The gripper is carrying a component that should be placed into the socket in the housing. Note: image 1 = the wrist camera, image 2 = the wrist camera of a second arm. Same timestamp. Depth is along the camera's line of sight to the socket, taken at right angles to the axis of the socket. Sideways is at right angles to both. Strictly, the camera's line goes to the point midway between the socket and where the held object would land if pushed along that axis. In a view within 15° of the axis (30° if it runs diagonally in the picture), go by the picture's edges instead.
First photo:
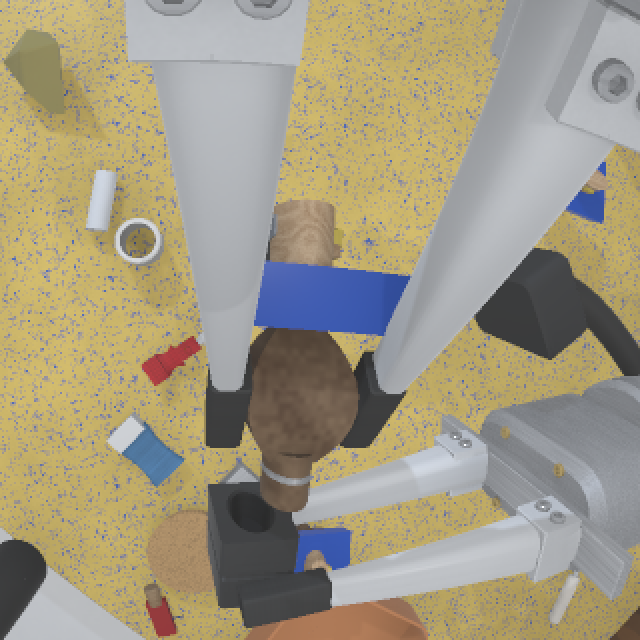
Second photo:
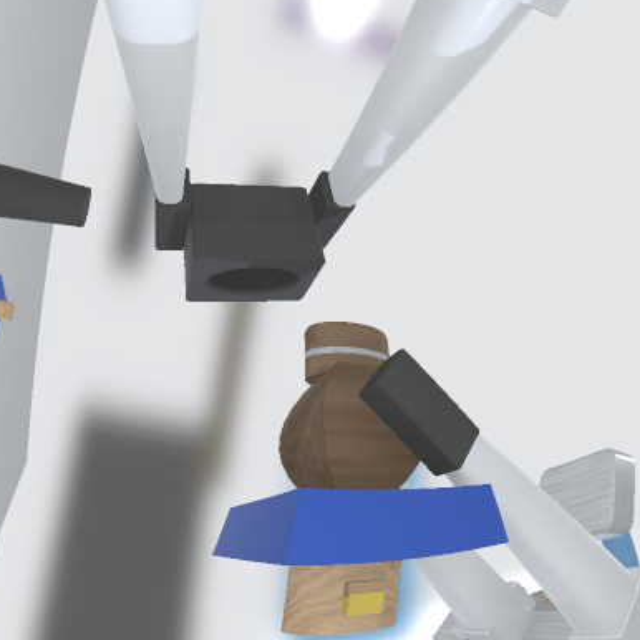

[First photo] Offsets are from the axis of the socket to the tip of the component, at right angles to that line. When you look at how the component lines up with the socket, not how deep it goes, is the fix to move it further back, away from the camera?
Yes

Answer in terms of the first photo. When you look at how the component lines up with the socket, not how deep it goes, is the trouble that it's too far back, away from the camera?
No

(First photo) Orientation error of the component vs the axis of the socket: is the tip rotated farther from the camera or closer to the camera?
Closer

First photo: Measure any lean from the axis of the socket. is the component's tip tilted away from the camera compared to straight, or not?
no

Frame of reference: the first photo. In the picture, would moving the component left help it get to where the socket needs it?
Yes

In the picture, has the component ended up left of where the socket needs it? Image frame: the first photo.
No

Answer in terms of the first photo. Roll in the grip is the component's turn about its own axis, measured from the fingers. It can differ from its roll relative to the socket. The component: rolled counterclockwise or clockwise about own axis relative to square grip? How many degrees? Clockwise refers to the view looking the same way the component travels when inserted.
0°

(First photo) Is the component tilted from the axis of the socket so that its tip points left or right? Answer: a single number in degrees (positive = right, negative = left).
-1

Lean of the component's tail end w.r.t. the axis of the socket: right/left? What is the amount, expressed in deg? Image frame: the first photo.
1° right

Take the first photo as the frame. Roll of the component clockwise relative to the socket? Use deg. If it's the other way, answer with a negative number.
+4

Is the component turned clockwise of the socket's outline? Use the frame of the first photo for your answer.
Yes.
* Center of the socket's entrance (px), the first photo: (250, 509)
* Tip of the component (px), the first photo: (282, 495)
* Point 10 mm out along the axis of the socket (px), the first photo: (252, 481)
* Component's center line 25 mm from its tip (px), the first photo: (291, 401)
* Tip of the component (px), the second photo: (347, 333)
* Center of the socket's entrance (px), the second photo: (253, 281)
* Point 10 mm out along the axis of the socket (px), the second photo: (258, 314)
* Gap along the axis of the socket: 17.8 mm
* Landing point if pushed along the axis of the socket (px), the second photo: (333, 275)
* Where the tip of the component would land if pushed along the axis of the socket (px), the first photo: (277, 550)

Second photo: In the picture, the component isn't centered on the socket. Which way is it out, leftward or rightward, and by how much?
Rightward, 22.4 mm

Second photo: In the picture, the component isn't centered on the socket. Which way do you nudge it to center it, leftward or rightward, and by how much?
Leftward, 22.4 mm

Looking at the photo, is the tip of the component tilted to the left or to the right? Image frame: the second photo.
To the right.
